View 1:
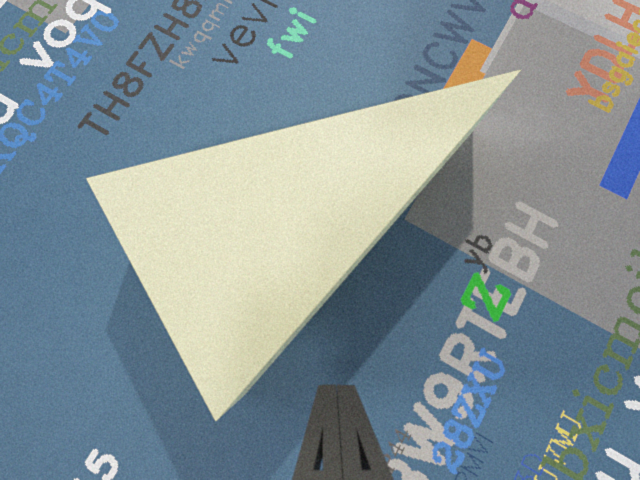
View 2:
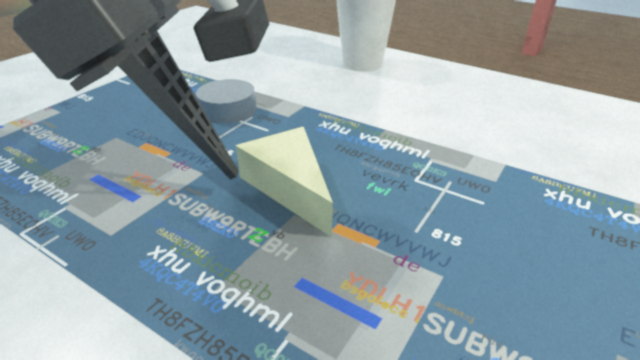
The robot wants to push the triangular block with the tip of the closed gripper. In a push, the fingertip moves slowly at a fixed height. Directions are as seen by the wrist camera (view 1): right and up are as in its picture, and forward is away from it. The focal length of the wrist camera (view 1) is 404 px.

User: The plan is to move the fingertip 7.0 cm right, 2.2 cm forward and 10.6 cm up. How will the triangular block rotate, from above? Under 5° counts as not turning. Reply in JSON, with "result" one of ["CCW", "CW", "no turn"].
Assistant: {"result": "no turn"}

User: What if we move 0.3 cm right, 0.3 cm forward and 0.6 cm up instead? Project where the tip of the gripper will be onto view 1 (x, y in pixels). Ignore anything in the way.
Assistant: (346, 366)

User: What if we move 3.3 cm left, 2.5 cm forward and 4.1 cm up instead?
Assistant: (222, 227)

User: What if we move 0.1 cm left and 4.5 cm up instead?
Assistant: (332, 209)
